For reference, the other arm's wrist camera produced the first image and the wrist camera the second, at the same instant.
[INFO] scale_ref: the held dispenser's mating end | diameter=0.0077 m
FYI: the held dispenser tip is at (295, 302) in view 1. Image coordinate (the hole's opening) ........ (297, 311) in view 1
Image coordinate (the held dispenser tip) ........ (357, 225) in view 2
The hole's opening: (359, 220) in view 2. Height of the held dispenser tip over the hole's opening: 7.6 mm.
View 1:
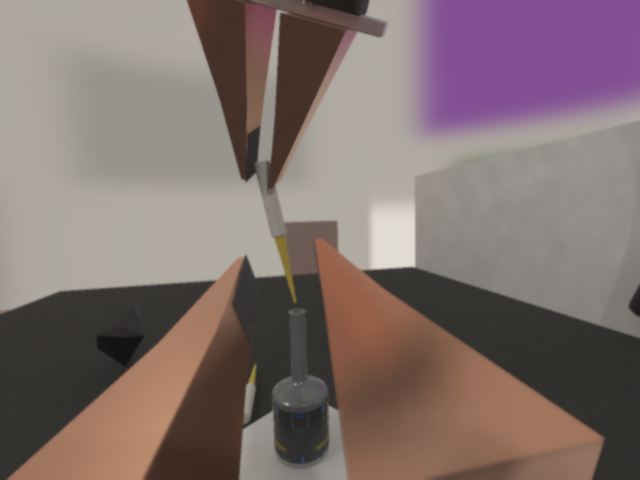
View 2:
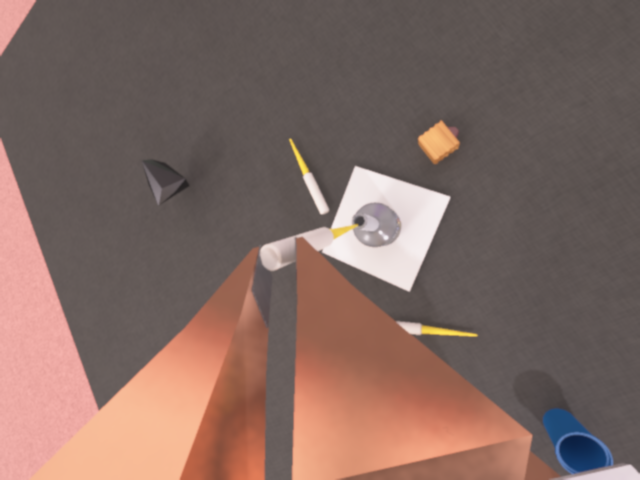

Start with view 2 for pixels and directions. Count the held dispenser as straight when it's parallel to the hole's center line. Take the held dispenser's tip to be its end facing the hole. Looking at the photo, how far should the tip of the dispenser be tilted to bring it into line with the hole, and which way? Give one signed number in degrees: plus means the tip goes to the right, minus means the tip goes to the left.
-7°
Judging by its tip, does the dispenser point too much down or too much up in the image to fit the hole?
up
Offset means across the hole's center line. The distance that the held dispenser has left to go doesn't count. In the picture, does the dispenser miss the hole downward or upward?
It misses downward in the picture.
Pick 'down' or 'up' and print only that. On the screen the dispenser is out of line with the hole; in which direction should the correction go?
up
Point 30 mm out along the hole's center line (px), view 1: (295, 270)
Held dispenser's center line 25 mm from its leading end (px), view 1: (287, 269)
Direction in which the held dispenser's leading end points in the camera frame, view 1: [0.21, 0.96, 0.19]
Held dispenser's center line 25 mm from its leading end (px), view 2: (343, 230)
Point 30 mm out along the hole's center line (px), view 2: (348, 218)
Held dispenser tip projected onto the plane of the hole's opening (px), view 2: (359, 225)
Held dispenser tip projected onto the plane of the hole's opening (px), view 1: (295, 312)
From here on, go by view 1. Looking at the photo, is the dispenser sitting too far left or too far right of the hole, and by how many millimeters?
Too far left, 1.2 mm
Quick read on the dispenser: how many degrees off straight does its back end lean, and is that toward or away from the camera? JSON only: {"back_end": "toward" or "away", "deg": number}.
{"back_end": "toward", "deg": 6}
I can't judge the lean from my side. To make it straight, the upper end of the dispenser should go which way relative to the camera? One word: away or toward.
away
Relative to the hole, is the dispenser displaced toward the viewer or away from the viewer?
Toward the viewer
